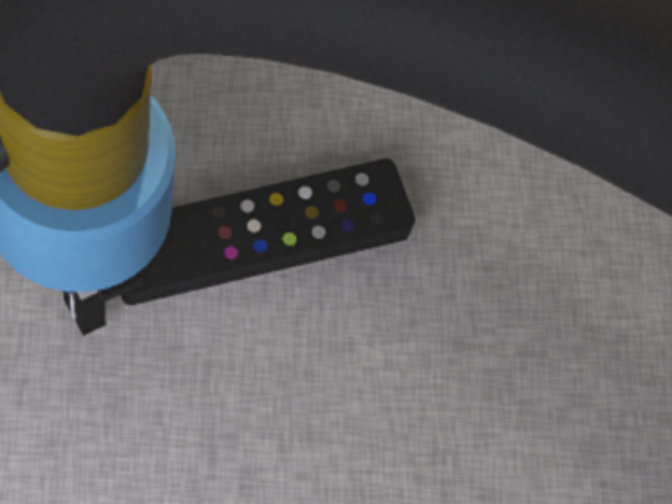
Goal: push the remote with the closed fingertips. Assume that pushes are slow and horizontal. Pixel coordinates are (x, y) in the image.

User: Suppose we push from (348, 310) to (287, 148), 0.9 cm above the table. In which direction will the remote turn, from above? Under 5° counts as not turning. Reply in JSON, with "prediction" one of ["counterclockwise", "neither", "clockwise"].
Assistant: {"prediction": "counterclockwise"}
